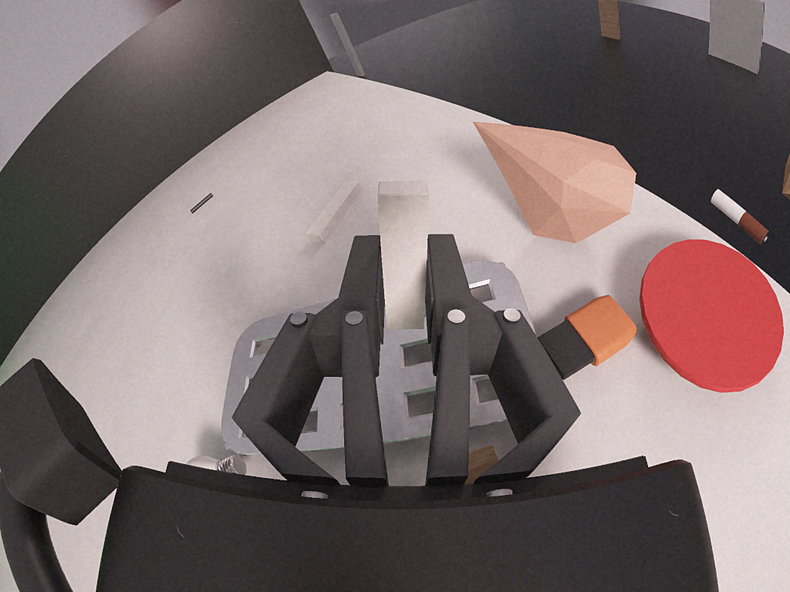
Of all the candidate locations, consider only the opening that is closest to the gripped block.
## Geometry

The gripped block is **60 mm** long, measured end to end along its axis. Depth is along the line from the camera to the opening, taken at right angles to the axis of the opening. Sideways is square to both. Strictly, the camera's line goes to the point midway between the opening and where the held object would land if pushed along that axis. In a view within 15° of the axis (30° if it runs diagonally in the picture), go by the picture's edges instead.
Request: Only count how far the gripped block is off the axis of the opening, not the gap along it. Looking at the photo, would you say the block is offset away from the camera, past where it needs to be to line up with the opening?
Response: Yes
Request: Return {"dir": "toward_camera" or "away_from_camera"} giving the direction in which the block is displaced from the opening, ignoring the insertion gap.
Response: {"dir": "away_from_camera"}
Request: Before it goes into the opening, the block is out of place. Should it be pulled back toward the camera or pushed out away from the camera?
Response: Pulled back
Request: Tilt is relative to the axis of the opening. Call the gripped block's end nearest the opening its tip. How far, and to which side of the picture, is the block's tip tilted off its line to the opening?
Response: 18.5° to the left
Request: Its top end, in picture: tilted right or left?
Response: right
